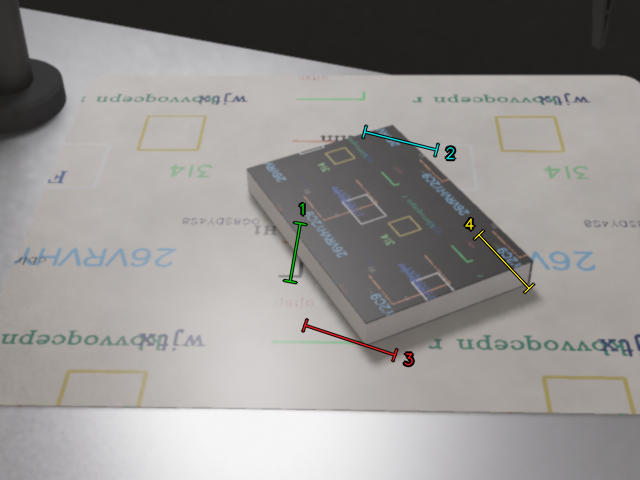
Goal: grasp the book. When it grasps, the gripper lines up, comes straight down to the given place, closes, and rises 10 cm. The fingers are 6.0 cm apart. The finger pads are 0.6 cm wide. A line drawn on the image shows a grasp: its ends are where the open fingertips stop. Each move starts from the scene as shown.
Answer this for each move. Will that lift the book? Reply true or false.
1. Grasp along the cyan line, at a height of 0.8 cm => false
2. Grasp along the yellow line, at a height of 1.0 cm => false
